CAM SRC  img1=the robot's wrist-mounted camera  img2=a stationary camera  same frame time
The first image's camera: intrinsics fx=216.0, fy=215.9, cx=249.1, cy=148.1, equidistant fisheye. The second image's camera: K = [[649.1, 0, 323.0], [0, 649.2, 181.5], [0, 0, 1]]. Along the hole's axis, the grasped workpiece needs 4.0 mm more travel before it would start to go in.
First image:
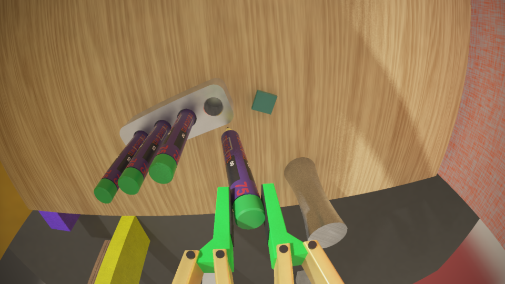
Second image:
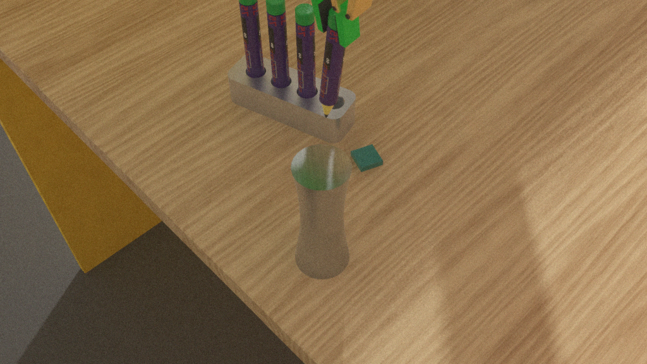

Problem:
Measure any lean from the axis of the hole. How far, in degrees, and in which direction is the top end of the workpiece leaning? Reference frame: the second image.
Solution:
5.0° to the right

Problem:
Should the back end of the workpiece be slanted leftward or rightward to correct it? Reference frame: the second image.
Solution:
It should be slanted leftward.

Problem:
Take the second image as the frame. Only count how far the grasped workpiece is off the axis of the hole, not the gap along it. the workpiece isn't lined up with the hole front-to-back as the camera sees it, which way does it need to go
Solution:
back, away from the camera

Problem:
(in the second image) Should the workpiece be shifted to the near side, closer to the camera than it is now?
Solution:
No

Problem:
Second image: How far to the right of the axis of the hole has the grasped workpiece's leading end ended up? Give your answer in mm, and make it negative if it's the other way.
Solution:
-8

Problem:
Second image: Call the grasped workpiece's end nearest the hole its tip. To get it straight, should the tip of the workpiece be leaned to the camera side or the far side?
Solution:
Lean it 4.2° to the camera side.
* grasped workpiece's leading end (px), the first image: (227, 127)
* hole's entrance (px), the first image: (213, 107)
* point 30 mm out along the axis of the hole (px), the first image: (210, 117)
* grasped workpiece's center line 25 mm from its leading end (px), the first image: (230, 137)
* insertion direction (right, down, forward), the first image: [-0.07, -0.50, 0.87]
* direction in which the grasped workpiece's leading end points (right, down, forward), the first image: [-0.18, -0.47, 0.86]
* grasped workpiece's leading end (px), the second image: (326, 117)
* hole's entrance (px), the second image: (334, 101)
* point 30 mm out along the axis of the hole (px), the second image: (334, 80)
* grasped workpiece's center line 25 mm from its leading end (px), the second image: (328, 100)
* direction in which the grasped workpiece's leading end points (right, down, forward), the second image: [-0.08, 0.57, 0.82]
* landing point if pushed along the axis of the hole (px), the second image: (326, 119)
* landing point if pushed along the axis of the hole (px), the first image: (227, 126)
